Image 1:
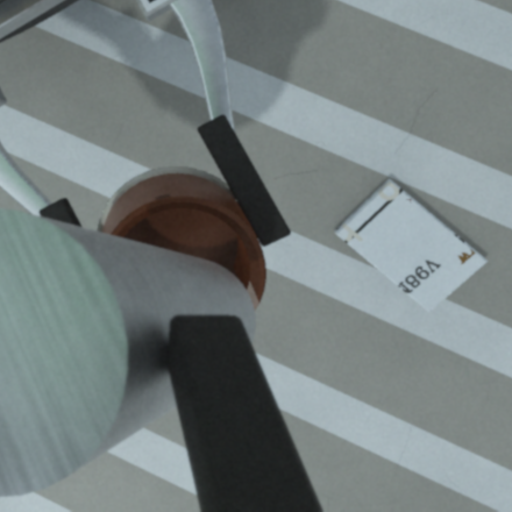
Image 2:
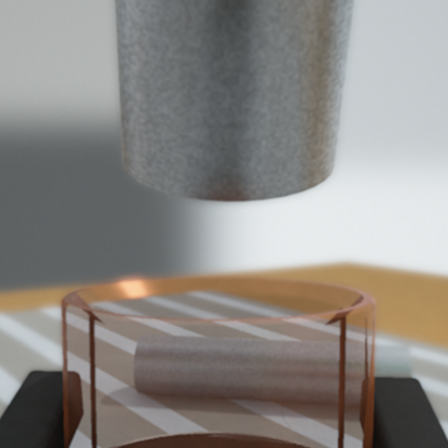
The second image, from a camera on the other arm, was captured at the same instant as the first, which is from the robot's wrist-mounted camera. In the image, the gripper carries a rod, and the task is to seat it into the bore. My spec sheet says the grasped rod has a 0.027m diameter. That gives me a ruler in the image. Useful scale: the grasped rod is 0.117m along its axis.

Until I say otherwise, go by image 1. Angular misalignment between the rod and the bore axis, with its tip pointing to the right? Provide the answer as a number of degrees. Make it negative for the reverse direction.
9.3

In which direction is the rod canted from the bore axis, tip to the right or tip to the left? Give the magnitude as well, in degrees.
9.3° right

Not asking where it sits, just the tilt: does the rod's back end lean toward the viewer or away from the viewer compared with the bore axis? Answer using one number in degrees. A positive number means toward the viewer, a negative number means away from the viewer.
22.8

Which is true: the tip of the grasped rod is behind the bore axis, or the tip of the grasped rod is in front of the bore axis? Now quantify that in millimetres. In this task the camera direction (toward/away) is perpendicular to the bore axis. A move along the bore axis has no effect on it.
4.4 mm behind

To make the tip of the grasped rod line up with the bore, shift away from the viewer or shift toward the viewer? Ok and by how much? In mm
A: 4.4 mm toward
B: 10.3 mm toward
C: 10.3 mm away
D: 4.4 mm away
A
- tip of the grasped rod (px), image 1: (190, 319)
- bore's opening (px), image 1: (181, 274)
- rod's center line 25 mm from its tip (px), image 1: (169, 322)
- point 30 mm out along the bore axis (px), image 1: (191, 323)
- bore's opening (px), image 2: (216, 293)
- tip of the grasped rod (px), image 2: (227, 157)
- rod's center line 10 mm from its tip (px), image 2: (230, 79)
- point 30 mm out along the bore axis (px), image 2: (215, 46)
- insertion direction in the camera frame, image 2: [0.01, 0.99, 0.11]
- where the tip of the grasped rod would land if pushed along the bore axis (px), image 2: (227, 289)
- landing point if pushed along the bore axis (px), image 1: (184, 291)

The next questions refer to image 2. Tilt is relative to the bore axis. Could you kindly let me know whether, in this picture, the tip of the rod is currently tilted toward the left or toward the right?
The tip is tilted toward the left.

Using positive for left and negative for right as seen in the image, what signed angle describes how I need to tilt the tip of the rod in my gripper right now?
-1.6°
